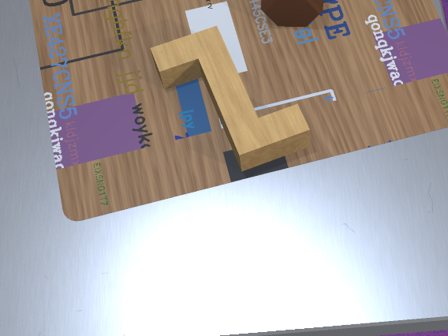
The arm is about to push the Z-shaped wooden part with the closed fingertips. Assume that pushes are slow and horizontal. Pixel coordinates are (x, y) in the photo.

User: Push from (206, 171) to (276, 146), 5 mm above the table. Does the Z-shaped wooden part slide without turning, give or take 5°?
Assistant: No.
